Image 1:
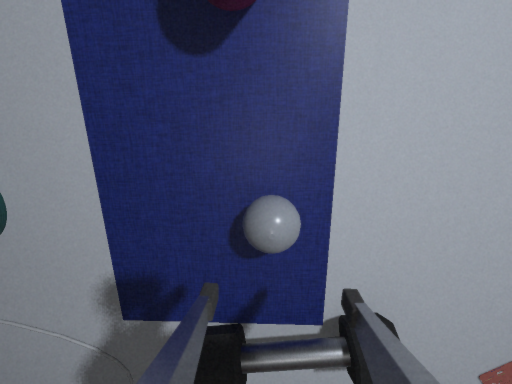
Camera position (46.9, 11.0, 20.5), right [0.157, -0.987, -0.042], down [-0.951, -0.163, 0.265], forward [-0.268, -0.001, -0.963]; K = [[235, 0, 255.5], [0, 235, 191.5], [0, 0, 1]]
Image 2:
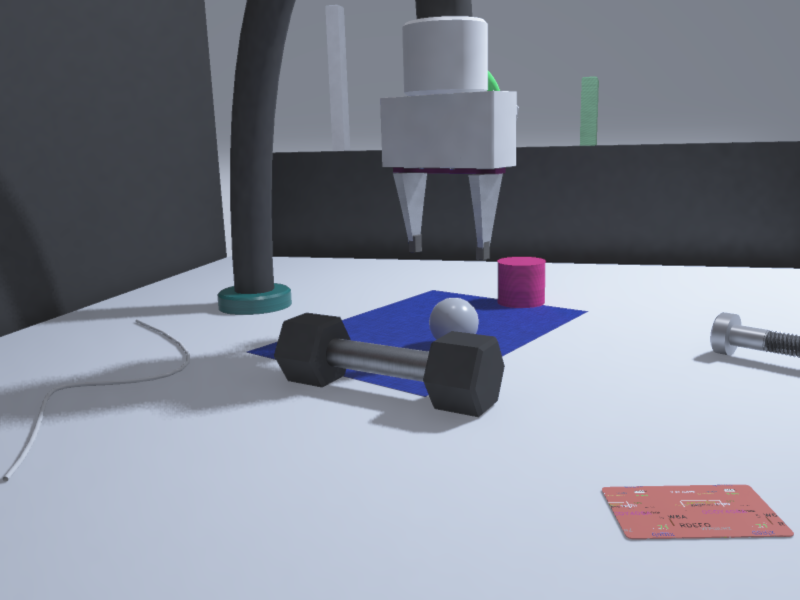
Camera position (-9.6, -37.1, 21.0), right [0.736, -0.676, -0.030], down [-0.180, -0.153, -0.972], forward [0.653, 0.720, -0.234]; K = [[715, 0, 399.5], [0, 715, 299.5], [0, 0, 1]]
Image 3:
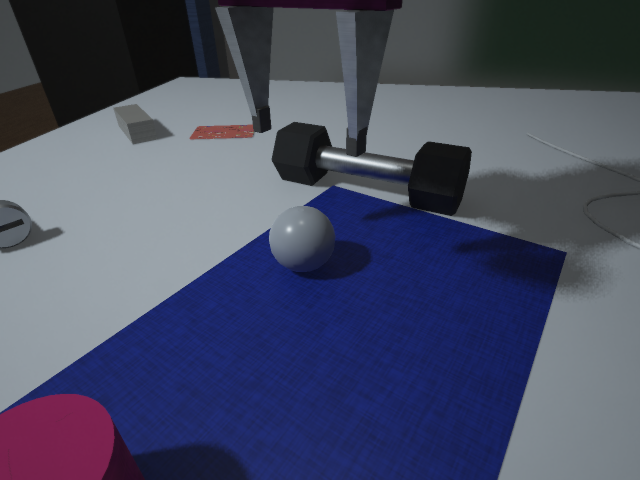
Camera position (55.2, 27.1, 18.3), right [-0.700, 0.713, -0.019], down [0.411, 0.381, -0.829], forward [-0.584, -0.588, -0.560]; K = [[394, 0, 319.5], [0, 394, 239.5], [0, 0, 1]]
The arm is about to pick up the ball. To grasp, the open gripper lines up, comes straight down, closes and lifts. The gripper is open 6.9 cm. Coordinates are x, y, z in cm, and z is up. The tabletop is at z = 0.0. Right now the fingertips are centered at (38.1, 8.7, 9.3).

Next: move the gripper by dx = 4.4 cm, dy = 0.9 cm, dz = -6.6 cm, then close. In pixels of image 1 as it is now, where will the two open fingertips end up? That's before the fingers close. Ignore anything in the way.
(230, 186) and (318, 188)

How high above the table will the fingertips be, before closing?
2.7 cm

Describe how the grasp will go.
The fingers miss it, and close on air.

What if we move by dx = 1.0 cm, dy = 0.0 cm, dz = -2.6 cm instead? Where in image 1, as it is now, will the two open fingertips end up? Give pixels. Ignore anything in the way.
(228, 252) and (332, 256)

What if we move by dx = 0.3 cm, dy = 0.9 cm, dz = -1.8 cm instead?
(210, 265) and (319, 270)

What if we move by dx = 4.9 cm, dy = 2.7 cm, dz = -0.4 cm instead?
(179, 200) and (311, 203)

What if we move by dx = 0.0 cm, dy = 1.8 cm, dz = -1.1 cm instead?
(193, 274) and (306, 279)

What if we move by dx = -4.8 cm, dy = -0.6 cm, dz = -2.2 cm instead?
(225, 327) and (323, 332)

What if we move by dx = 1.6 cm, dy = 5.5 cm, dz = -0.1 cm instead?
(123, 249) and (248, 254)

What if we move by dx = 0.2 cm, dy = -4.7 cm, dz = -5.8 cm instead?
(290, 249) and (378, 253)

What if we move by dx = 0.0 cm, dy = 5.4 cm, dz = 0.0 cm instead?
(124, 275) and (245, 280)
